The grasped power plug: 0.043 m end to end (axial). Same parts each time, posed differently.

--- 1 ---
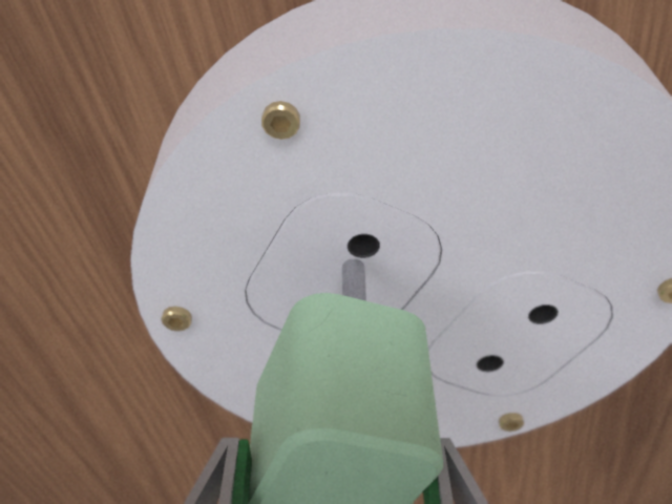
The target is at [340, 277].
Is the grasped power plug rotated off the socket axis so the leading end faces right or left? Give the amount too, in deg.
1° right

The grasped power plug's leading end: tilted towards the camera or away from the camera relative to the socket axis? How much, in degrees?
0°

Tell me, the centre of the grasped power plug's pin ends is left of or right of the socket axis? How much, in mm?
0.9 mm left

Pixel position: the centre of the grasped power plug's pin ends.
[336, 297]

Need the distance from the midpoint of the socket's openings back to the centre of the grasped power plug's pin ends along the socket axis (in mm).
2.9

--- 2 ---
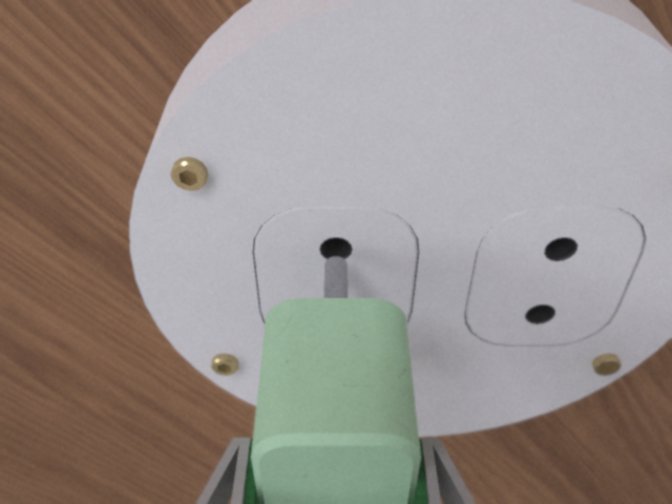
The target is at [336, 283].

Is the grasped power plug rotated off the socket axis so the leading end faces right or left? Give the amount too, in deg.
0°

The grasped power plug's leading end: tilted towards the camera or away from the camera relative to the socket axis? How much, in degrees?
0°

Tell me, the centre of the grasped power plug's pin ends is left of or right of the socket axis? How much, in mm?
0.0 mm

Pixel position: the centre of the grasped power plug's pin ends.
[336, 297]

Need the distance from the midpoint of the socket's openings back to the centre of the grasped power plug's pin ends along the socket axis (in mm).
3.8

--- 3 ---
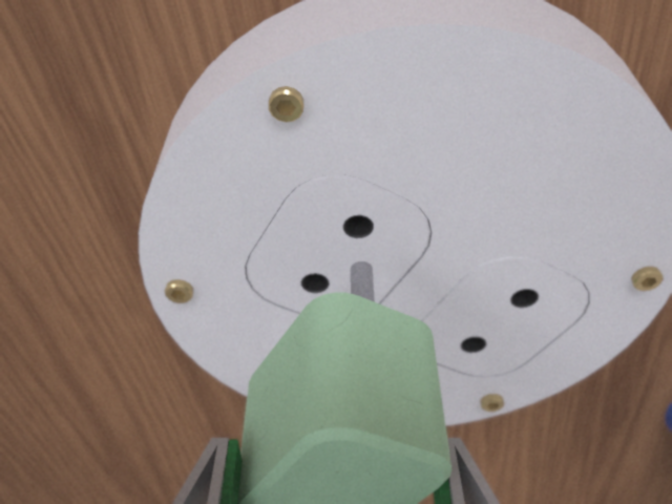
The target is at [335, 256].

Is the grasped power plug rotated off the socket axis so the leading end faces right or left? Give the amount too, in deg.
0°

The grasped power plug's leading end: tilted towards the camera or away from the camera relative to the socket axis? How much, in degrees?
0°

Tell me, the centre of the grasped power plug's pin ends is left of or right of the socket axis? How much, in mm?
0.3 mm right

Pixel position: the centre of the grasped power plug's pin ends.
[337, 297]

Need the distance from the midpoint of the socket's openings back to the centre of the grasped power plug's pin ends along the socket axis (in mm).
11.9

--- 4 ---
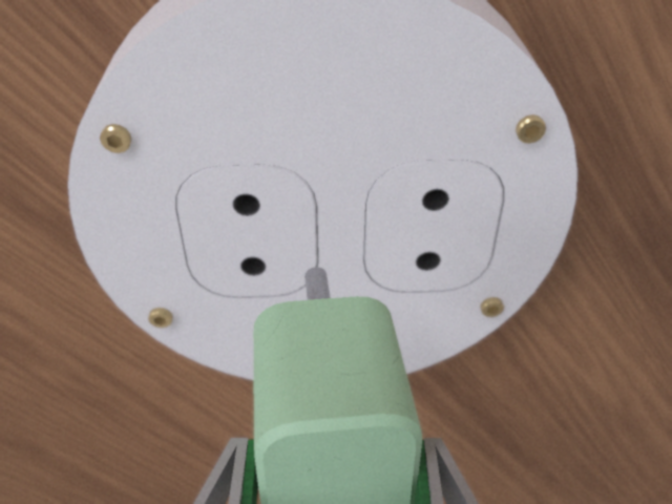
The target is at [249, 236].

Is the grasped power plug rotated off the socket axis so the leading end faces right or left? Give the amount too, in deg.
3° left

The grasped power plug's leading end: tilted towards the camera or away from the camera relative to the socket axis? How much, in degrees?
4° away

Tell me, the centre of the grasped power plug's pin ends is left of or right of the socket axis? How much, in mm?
15.2 mm right

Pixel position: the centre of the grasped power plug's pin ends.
[316, 310]

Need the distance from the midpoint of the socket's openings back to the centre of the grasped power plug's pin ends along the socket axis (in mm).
28.8

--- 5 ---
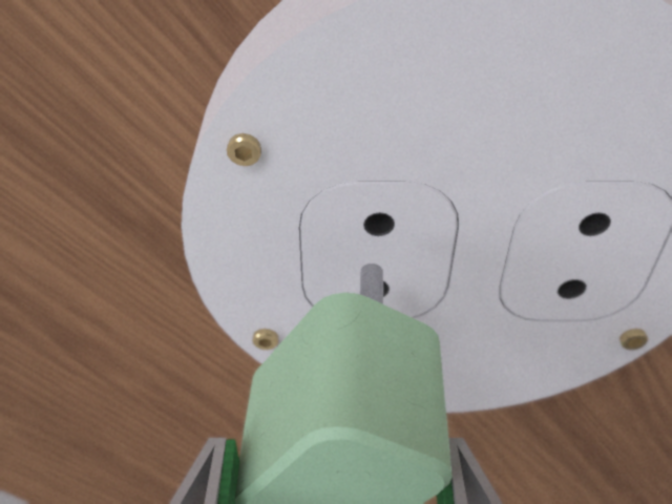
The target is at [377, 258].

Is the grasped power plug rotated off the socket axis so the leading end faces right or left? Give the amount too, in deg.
3° right

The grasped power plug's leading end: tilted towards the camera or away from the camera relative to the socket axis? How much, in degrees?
0°

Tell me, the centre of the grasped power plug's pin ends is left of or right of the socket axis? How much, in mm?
6.8 mm left

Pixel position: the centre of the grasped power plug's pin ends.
[345, 297]

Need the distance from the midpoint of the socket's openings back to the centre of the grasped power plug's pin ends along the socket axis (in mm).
11.4
